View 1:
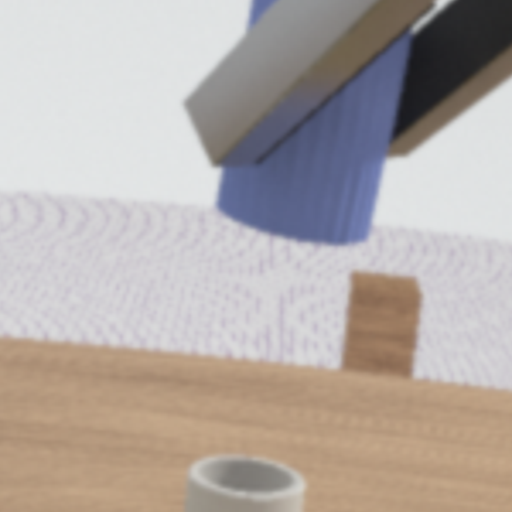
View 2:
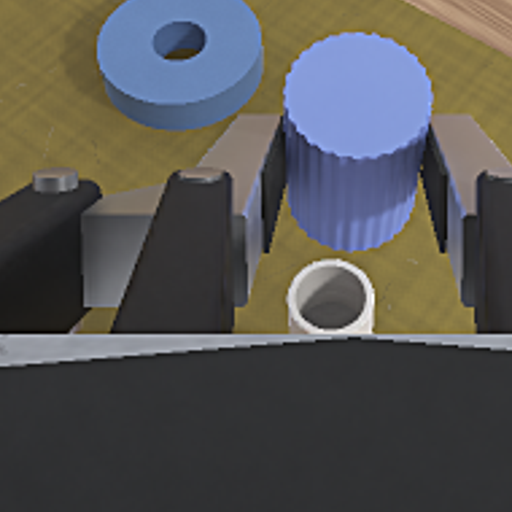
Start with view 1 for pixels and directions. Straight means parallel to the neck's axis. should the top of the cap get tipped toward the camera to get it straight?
no
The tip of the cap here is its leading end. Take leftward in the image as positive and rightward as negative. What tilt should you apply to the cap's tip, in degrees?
-6°
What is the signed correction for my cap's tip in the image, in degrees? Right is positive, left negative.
6°
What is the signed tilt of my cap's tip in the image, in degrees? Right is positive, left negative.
-6°
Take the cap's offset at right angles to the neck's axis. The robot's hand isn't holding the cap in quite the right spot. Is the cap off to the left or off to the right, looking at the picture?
It's off to the right.
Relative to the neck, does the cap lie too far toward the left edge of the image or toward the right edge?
It lies too far toward the right edge.
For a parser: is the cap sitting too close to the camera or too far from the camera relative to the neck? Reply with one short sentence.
It is too far from the camera.
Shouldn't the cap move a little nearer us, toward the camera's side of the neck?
Yes
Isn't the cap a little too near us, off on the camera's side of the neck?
No
